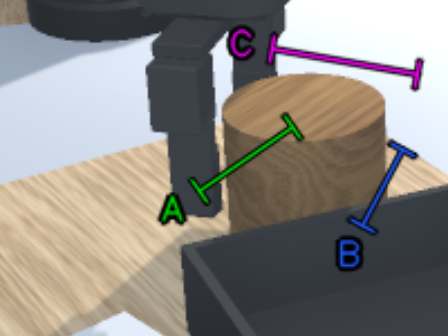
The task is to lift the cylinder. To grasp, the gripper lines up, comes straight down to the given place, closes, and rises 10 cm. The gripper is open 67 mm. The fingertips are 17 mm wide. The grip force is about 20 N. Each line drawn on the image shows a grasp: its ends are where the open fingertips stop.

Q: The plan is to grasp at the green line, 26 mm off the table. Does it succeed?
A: No.
